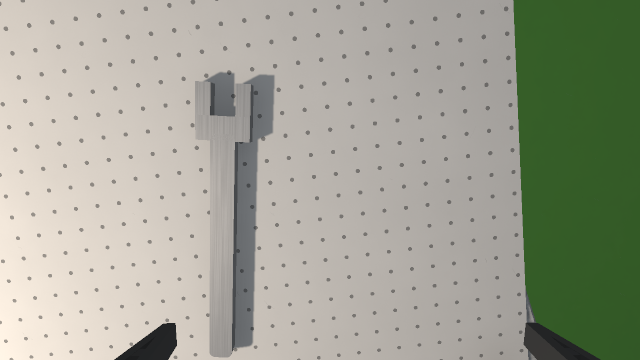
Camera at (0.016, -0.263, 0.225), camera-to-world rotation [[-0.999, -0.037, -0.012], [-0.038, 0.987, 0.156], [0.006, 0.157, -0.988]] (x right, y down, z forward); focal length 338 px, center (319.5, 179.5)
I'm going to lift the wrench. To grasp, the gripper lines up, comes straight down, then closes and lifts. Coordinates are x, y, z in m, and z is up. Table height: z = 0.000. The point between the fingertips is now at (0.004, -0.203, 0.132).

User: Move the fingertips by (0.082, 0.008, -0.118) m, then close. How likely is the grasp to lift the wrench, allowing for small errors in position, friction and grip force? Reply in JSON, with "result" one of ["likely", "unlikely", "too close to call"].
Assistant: {"result": "unlikely"}

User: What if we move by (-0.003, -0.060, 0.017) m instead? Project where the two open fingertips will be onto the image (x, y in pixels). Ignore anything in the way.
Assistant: (149, 132) and (617, 133)
